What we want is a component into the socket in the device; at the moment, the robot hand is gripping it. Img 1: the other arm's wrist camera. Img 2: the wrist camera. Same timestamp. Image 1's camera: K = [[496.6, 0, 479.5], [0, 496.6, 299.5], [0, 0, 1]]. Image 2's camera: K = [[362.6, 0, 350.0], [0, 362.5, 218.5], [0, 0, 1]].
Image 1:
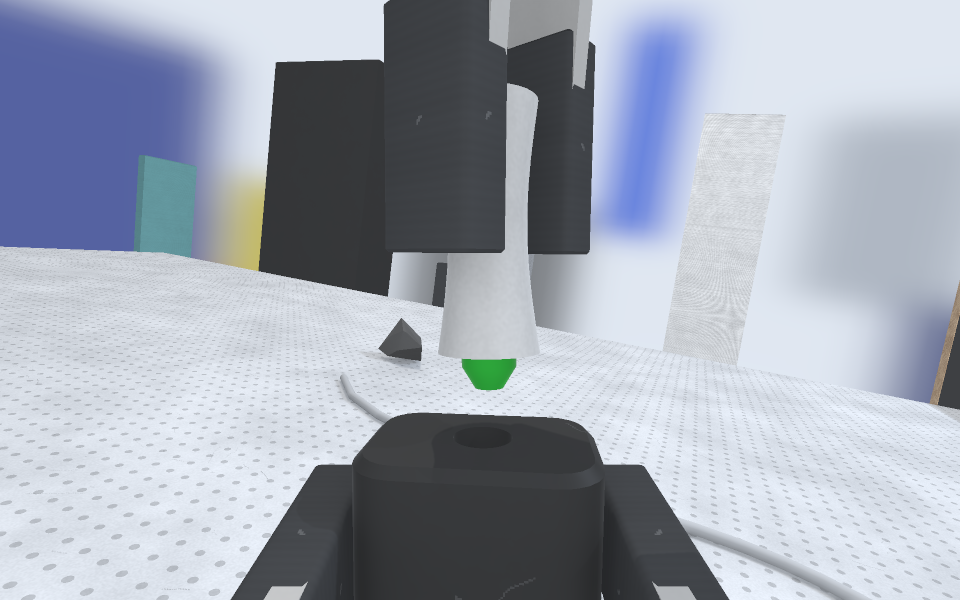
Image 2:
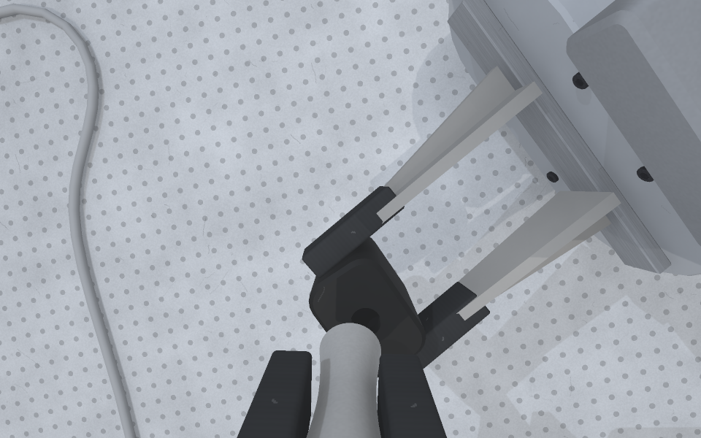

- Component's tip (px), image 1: (489, 387)
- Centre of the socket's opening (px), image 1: (482, 436)
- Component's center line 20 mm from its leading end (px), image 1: (488, 267)
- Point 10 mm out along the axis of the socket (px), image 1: (483, 374)
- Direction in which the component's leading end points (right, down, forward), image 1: [0.01, 1.00, 0.03]
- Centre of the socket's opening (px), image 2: (365, 322)
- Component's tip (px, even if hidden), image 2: (350, 340)
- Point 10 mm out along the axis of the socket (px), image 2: (367, 337)
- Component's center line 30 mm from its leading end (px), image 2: (345, 415)
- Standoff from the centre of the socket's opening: 7 mm
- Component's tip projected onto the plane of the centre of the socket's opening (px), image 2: (351, 329)
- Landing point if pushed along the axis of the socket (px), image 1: (488, 426)

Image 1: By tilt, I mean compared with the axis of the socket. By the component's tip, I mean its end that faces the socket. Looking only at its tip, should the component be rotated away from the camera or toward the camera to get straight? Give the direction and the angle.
Away from the camera, 3°

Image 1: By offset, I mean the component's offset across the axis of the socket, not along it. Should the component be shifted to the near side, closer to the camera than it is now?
Yes

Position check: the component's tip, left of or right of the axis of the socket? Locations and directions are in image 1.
Right

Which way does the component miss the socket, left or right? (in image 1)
right

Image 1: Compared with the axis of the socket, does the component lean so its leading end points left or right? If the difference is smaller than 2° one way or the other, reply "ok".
ok

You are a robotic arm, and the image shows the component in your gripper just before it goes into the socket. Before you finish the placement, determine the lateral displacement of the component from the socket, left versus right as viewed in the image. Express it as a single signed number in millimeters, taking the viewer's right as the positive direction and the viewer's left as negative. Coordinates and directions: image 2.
-5 mm
